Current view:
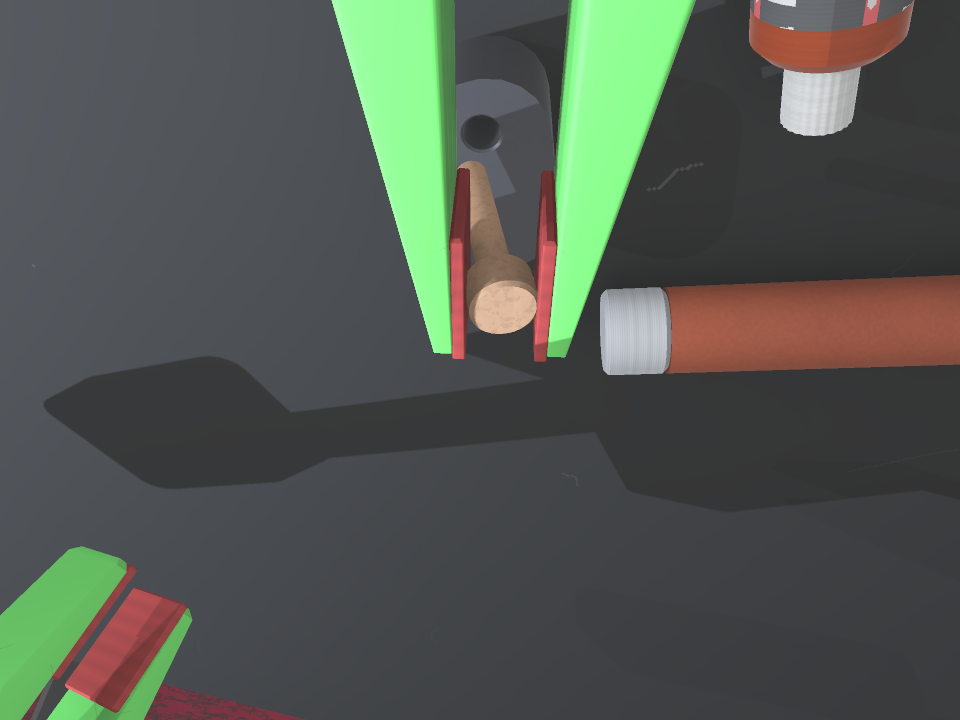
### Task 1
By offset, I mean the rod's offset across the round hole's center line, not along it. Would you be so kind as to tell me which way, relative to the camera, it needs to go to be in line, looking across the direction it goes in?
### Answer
Away from the camera

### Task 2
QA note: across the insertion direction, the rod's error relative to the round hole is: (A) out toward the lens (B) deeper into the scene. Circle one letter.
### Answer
A

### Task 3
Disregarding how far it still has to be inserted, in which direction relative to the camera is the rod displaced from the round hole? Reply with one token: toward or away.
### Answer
toward

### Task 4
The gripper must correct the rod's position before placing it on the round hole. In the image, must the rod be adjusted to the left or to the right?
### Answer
To the right

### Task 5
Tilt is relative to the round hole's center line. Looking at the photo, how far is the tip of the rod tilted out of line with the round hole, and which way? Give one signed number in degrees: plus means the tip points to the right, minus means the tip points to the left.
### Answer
-11°

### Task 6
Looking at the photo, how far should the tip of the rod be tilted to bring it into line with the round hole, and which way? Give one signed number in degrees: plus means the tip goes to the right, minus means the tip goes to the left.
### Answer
11°

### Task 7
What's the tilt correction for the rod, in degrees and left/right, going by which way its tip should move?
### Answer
11° right
